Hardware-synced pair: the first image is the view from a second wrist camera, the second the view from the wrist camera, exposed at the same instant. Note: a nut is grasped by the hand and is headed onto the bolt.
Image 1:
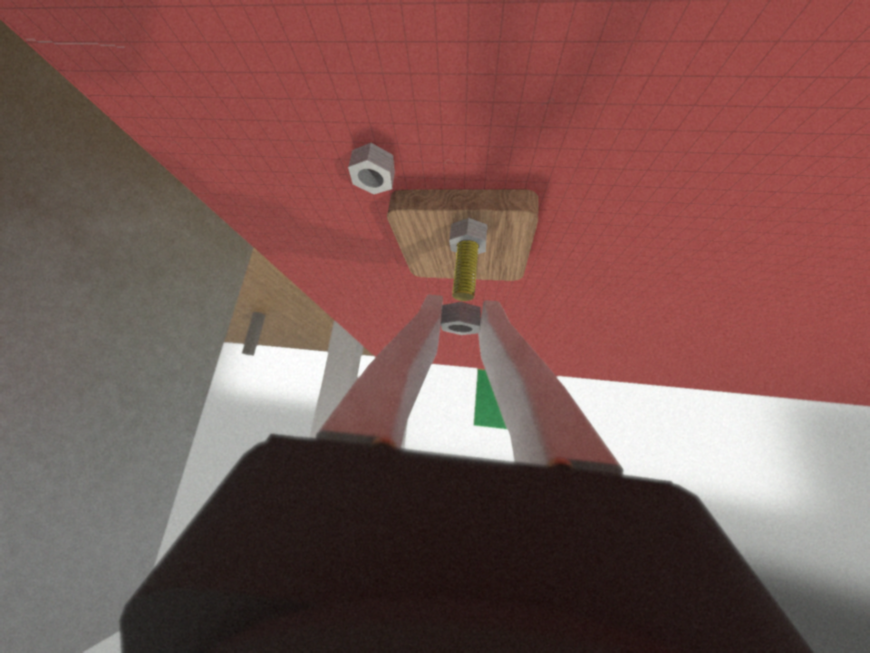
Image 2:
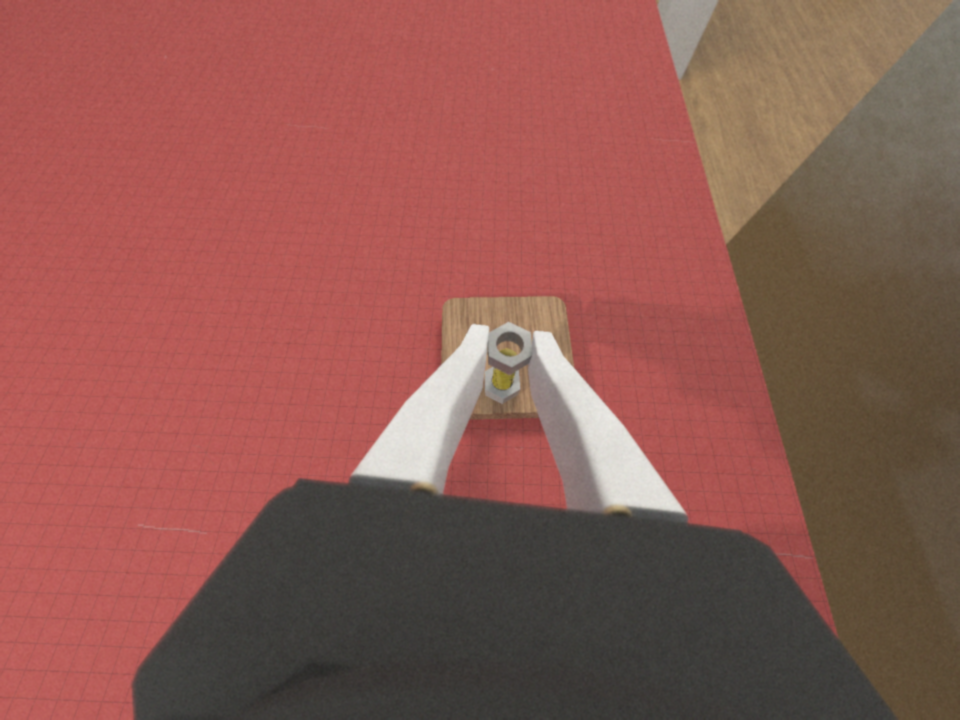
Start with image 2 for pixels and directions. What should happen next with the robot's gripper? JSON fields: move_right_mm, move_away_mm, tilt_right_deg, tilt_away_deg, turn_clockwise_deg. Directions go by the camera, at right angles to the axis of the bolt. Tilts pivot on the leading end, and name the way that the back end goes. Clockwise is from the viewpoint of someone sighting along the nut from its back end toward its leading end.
{"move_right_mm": 0.0, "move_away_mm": 0.0, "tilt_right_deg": 0, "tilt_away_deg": 0, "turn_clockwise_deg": 0}
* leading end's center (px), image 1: (462, 309)
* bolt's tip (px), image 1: (463, 297)
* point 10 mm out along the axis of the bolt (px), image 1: (461, 315)
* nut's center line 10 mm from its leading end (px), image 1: (460, 328)
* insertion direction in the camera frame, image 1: [0.11, -0.95, 0.30]
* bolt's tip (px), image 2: (506, 359)
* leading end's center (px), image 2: (508, 353)
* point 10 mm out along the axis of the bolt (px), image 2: (508, 350)
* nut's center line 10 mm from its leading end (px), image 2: (510, 344)
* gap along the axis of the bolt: 7 mm
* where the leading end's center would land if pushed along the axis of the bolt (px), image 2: (506, 359)
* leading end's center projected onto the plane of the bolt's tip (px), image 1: (463, 297)
